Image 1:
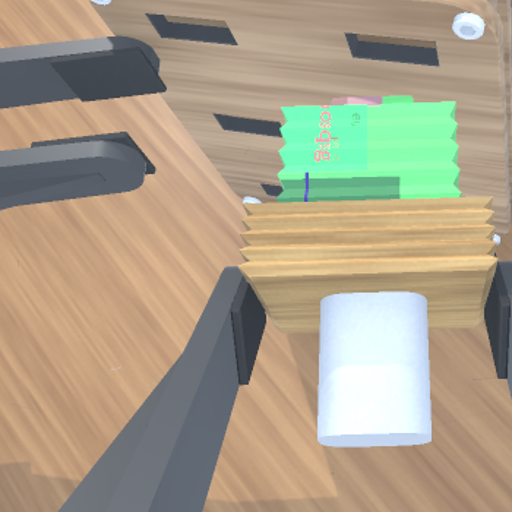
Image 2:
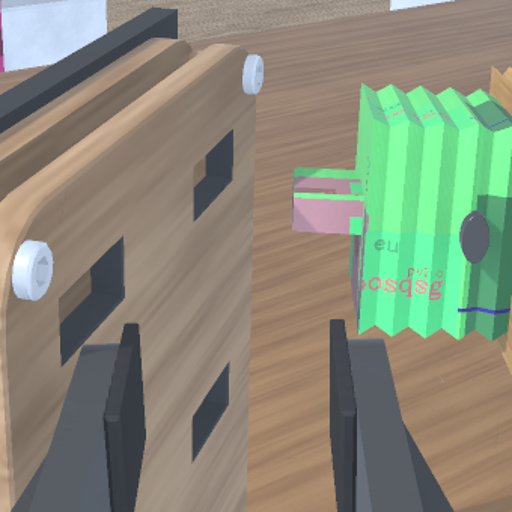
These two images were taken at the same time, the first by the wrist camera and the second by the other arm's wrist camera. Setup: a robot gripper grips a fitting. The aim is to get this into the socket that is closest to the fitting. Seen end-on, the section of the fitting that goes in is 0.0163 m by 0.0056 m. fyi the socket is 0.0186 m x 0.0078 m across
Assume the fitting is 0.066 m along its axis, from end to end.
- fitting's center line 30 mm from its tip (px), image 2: (500, 208)
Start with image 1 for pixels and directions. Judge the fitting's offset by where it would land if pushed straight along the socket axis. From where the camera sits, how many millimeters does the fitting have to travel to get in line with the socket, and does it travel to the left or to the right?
1 mm, to the right
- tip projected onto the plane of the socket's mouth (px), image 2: (211, 187)
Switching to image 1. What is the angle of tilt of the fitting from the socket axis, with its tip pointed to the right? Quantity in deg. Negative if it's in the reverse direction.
-13.7
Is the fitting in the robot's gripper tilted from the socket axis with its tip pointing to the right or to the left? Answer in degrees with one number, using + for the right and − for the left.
-13.7
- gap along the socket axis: 12 mm
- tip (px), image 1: (373, 103)
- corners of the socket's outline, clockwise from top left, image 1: (345, 33), (434, 42), (438, 65), (353, 56)
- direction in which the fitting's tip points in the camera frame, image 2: [-1.00, -0.05, -0.02]
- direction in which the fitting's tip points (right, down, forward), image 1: [-0.03, -0.91, 0.41]
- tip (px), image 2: (293, 198)
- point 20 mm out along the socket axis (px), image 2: (347, 189)
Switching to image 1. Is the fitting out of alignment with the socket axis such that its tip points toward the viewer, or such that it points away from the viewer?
away
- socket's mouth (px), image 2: (214, 173)
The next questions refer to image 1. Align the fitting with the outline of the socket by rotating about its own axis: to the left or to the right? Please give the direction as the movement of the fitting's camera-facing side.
left
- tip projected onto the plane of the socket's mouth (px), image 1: (387, 54)
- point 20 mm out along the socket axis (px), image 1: (369, 132)
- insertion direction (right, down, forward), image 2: [-0.97, -0.13, 0.21]
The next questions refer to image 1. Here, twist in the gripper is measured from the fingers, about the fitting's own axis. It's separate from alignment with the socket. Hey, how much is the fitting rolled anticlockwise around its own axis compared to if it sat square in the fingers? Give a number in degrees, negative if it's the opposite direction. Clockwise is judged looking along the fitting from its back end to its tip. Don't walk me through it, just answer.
1.4
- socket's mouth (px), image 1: (392, 49)
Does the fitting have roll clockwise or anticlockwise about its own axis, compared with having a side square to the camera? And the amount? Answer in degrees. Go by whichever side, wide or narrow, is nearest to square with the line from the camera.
anticlockwise, 3.2°
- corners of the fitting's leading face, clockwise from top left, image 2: (294, 168), (294, 192), (292, 229), (292, 202)
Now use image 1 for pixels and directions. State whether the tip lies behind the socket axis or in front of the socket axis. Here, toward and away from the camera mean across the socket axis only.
behind
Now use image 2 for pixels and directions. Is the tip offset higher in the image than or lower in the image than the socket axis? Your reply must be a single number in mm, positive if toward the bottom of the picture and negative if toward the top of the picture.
2
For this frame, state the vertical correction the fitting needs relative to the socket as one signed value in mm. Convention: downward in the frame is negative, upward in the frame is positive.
+2 mm
